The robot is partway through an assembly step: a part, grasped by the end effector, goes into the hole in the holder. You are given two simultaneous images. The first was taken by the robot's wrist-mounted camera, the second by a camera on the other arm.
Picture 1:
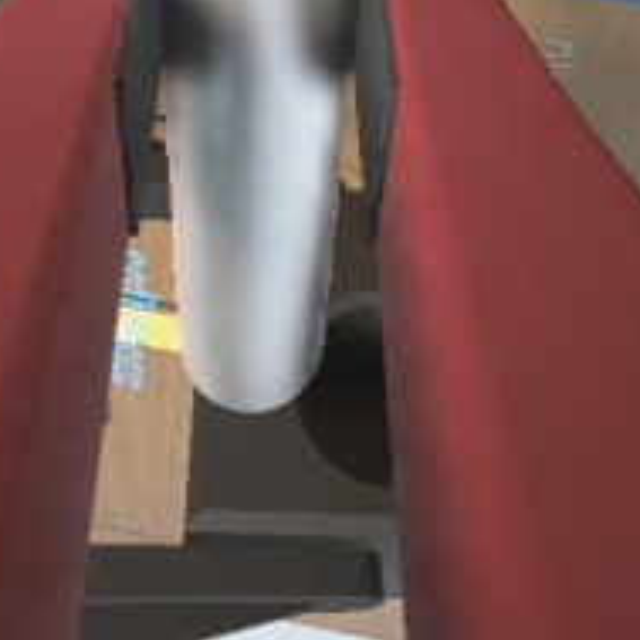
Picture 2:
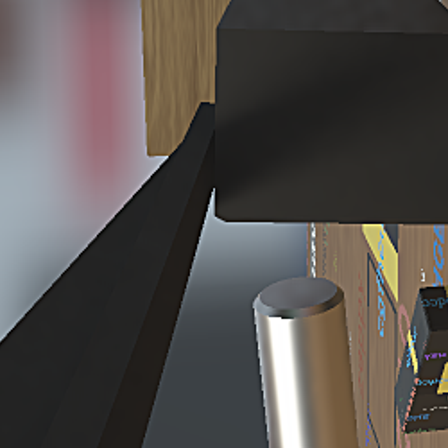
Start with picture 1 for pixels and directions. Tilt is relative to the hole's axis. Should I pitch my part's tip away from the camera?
Yes.
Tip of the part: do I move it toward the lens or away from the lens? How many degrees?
Away from the lens, 5.7°
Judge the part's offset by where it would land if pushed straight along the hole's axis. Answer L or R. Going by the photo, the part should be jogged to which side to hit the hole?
R
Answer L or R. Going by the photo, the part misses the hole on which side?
L
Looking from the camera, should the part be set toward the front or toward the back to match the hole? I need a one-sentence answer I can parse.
It should be set toward the back.
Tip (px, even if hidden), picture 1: [251, 340]
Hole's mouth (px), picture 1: [380, 382]
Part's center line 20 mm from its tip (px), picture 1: [253, 231]
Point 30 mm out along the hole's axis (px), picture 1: [426, 271]
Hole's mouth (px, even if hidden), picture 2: [306, 180]
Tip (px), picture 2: [298, 292]
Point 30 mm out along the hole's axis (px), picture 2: [302, 333]
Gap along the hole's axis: 14 mm
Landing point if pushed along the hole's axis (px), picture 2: [300, 213]
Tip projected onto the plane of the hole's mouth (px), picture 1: [244, 386]
